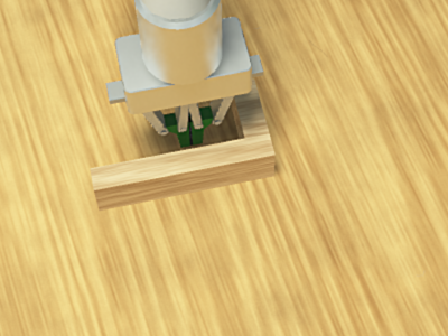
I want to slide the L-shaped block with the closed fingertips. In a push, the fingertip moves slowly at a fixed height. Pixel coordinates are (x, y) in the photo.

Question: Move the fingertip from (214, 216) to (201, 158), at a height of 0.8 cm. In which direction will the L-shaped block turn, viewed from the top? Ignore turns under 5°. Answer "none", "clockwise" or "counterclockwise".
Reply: none
